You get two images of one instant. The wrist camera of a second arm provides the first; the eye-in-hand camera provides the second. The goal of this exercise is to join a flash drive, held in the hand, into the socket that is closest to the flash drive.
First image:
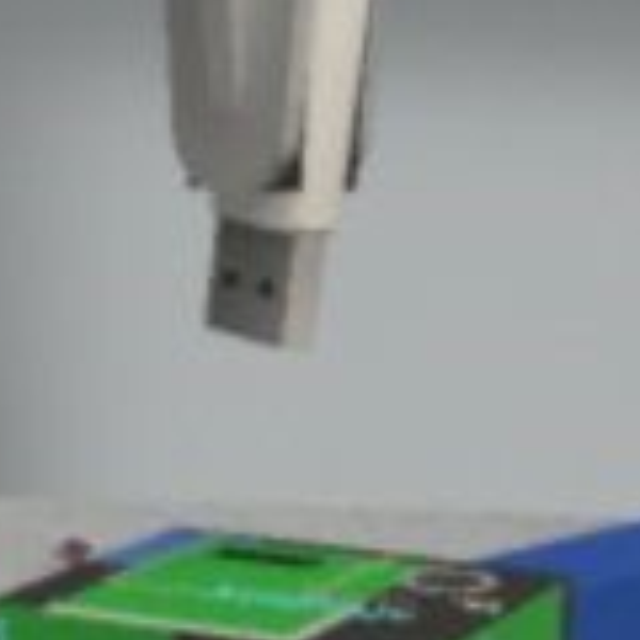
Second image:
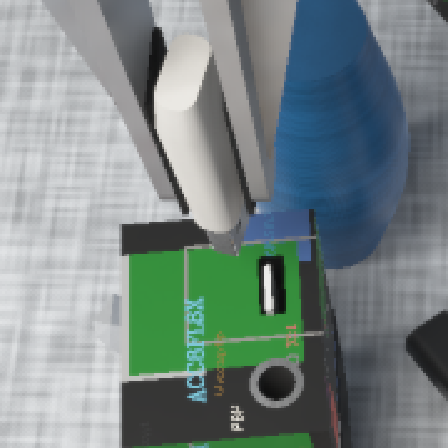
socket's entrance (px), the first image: (267, 557)
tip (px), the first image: (257, 338)
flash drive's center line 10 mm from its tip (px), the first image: (269, 242)
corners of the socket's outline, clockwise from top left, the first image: (202, 556), (226, 546), (332, 559), (310, 569)
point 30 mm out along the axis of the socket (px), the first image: (271, 275)
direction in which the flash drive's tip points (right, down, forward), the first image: [-0.14, 0.91, 0.39]
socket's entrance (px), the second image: (271, 285)
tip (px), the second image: (235, 223)
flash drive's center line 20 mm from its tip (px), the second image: (216, 169)
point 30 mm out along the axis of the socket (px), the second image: (248, 201)
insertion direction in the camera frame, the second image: [0.01, 0.33, 0.94]
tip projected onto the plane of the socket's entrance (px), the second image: (255, 287)
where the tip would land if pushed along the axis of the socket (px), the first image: (254, 564)

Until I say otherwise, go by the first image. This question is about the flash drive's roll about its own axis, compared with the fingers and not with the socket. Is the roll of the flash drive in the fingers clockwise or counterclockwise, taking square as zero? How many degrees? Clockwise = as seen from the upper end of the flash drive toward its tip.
14 degrees clockwise

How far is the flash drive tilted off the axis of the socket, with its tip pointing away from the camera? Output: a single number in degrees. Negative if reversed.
2

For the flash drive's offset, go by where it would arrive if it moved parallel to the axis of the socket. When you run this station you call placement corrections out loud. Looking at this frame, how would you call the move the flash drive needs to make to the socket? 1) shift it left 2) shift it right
2

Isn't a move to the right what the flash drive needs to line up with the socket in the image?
Yes

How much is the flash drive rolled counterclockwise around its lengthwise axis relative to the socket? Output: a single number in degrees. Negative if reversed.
-19

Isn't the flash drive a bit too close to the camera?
Yes

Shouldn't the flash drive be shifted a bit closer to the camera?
No
